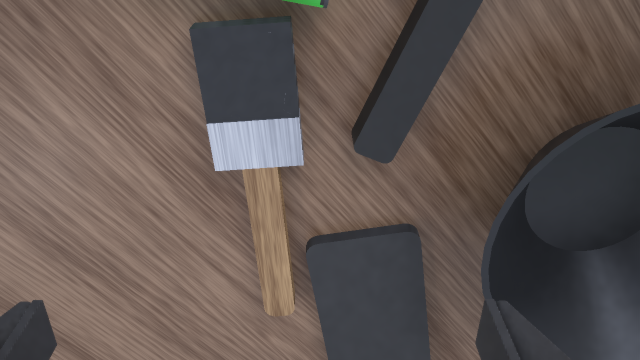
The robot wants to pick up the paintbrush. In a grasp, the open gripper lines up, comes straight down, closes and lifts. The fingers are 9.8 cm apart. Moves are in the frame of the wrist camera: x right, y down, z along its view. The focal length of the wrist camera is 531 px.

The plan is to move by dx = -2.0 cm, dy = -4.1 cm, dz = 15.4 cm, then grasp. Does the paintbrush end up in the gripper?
Yes.

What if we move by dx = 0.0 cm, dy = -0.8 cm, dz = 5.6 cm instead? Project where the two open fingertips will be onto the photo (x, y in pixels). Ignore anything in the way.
(135, 253) and (429, 253)

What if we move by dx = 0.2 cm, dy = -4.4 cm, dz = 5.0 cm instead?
(135, 142) and (438, 143)

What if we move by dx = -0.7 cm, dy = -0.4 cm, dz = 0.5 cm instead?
(34, 297) and (445, 296)

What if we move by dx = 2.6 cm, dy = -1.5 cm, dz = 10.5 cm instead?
(236, 221) and (466, 221)
